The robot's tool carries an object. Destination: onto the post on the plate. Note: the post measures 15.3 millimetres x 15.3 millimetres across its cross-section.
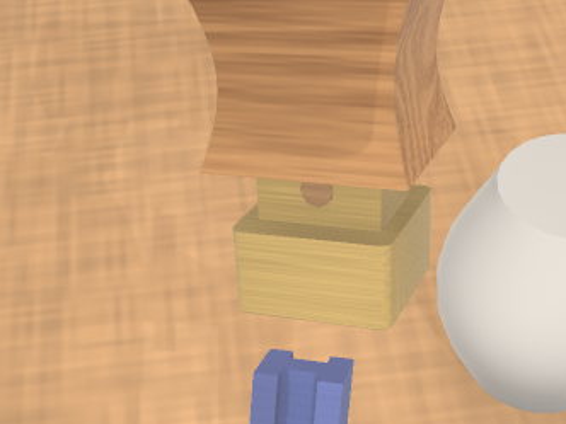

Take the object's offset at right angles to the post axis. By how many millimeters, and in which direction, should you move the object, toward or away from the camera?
3 mm away from the camera

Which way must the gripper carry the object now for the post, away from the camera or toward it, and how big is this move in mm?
Away from the camera, 3 mm.

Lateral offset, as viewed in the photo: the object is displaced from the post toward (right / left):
Right

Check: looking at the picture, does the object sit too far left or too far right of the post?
Too far right

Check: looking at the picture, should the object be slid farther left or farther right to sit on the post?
Farther left

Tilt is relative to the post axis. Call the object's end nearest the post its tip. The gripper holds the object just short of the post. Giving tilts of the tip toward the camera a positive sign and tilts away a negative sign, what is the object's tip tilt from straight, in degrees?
-13°

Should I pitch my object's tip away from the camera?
No.

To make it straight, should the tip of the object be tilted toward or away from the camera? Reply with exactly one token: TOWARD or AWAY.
TOWARD

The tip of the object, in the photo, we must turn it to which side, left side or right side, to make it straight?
left

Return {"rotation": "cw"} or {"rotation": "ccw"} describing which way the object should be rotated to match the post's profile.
{"rotation": "ccw"}

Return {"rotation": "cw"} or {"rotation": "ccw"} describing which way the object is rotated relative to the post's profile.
{"rotation": "cw"}
